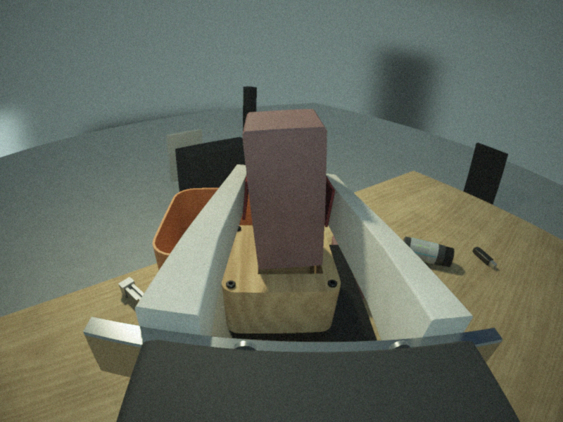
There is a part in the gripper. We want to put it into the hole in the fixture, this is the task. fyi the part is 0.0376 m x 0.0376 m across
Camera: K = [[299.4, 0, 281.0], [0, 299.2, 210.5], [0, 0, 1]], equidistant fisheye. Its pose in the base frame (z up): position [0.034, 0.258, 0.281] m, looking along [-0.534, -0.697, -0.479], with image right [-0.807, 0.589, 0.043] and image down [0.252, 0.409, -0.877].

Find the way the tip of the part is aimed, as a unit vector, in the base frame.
[-0.12, -0.01, -0.99]
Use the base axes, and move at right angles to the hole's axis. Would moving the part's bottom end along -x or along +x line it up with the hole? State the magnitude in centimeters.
0.0 cm
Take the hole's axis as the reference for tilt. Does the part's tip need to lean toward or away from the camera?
It needs to lean toward the camera.
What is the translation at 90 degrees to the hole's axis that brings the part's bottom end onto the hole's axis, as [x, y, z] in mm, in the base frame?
[-0.1, 0.2, 0.0]
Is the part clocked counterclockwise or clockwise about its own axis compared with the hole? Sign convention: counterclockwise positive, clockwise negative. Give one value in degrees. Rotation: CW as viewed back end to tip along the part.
-0.7
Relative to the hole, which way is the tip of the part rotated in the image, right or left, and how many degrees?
Right, 4.9 degrees
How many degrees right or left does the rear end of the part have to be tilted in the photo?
4.9° right.
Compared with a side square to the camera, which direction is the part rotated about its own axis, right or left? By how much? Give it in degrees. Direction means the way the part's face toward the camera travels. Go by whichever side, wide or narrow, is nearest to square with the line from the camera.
right, 2.2°
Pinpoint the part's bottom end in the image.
[288, 248]
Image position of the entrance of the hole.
[288, 254]
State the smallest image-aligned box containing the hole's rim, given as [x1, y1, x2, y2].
[257, 237, 323, 274]
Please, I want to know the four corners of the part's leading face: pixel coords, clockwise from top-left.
[261, 233], [312, 230], [320, 265], [260, 269]
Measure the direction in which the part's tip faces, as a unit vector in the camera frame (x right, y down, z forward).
[0.05, 0.84, 0.54]
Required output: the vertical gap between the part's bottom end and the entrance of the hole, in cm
0.5 cm
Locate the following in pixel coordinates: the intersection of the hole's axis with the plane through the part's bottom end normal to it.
[288, 248]
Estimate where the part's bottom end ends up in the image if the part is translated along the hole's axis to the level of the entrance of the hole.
[288, 254]
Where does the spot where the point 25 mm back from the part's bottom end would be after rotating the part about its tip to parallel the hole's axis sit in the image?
[290, 213]
